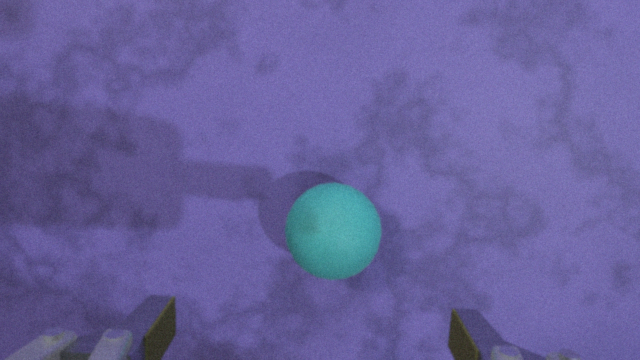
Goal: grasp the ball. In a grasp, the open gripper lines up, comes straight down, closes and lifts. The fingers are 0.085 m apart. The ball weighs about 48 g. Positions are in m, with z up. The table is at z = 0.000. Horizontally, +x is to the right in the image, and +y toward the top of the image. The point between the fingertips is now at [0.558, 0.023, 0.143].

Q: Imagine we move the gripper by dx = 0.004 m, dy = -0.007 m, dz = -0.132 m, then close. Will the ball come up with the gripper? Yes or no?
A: Yes

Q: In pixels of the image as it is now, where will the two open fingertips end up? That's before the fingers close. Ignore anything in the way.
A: [252, 217] and [396, 223]
